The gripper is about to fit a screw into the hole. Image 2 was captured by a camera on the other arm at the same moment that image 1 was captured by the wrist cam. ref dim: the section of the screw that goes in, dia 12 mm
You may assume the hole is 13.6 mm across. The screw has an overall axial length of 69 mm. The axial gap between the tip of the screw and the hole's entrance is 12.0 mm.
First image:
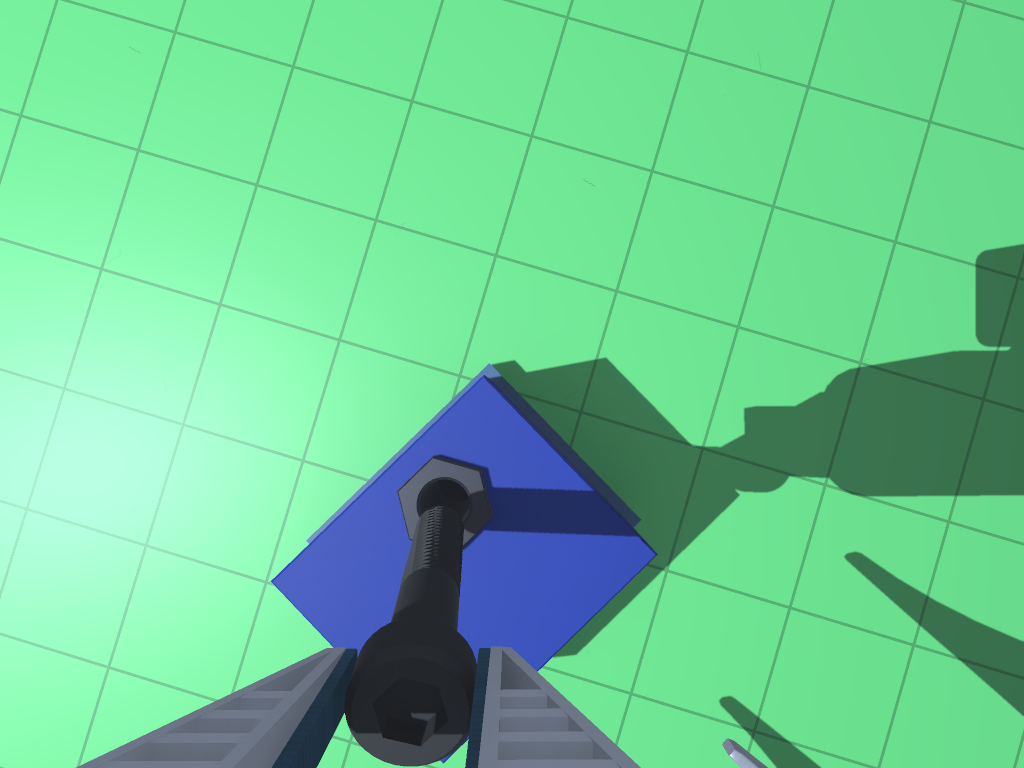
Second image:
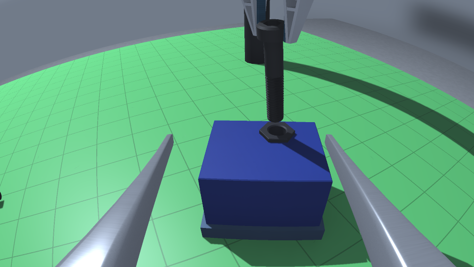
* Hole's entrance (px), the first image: (444, 505)
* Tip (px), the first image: (440, 527)
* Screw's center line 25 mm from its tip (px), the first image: (433, 571)
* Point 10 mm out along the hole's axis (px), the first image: (440, 512)
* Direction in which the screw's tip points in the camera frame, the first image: [-0.04, -0.13, 0.99]
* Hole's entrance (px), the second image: (277, 129)
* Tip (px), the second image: (275, 117)
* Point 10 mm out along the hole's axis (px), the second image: (278, 118)
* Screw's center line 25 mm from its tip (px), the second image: (274, 87)
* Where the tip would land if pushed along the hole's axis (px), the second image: (274, 131)
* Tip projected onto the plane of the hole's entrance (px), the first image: (445, 517)
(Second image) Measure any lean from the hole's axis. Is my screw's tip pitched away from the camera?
Yes.
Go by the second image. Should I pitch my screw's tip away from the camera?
No.
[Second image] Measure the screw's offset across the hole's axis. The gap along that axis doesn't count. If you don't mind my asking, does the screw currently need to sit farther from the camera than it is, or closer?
farther
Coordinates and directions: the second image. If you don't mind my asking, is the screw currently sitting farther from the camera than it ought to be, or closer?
closer
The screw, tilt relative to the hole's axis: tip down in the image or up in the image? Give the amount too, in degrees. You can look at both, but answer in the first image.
8.5 degrees up
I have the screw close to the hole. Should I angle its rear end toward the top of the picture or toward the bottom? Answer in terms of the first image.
Top
